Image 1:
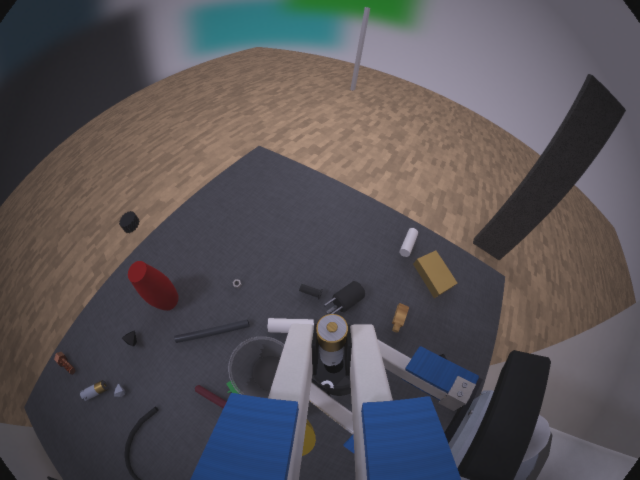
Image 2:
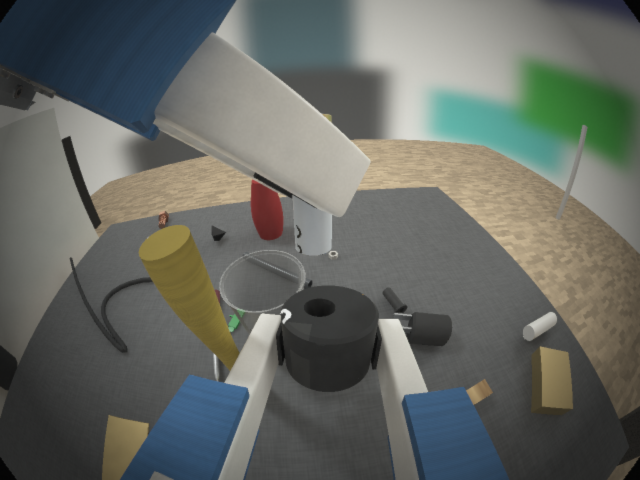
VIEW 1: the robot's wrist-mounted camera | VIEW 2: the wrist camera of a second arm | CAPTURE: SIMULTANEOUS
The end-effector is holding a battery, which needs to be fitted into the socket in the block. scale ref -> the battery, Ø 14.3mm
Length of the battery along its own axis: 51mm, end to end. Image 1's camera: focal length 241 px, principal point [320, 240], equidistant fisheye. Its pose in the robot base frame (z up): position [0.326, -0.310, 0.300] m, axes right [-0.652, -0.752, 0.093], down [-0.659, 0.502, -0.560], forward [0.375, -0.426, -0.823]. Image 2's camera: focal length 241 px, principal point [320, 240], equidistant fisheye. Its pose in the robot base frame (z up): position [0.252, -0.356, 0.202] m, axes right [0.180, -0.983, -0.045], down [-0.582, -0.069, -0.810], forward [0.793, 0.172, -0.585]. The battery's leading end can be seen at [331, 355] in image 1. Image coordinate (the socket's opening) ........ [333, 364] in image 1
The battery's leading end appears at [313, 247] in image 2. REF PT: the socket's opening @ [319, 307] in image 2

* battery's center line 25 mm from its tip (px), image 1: [331, 344]
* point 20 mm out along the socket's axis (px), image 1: [332, 355]
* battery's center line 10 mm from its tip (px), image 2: [312, 224]
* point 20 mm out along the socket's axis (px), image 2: [320, 268]
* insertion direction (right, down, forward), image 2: [-0.01, 0.95, 0.33]
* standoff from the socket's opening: 30.0 mm
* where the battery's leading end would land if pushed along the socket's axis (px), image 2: [313, 309]
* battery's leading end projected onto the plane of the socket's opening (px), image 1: [334, 368]
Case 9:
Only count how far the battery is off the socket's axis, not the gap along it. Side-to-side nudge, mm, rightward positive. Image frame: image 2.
2.7 mm
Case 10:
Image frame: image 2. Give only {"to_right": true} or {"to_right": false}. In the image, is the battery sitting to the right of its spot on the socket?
{"to_right": false}
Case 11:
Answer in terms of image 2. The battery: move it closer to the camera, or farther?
Farther
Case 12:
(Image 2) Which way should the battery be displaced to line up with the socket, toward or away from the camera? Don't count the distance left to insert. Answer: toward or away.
away
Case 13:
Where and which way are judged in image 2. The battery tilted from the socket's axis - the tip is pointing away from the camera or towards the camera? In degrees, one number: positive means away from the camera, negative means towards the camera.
+6
